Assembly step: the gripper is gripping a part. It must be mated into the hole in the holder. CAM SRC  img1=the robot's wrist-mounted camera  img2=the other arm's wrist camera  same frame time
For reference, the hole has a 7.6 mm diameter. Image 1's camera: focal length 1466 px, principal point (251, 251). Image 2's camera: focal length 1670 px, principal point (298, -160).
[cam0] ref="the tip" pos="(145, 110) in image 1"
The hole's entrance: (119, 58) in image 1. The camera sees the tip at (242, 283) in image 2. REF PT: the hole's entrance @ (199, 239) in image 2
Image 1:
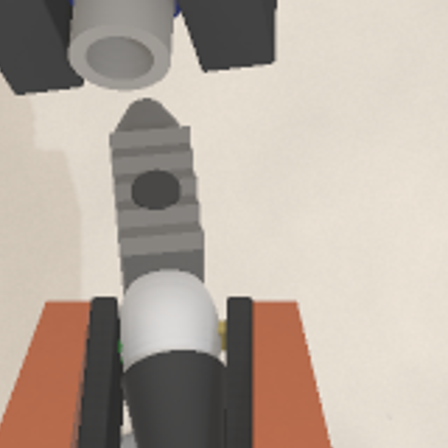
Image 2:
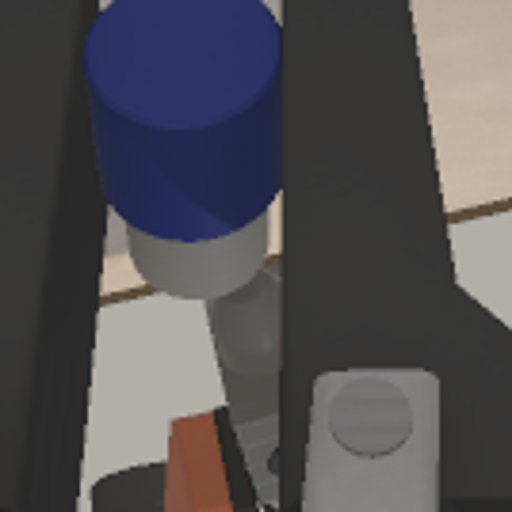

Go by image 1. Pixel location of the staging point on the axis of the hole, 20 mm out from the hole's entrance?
(105, 208)
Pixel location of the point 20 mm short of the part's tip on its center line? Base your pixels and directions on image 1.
(161, 261)
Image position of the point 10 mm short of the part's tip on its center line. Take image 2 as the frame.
(263, 347)
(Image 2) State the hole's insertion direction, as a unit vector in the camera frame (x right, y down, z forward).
[-0.01, -0.74, -0.67]
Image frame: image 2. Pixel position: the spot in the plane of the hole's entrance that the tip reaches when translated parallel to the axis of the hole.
(239, 233)
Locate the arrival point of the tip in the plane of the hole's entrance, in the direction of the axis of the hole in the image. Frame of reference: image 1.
(149, 58)
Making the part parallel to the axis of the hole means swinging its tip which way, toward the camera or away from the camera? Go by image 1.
toward
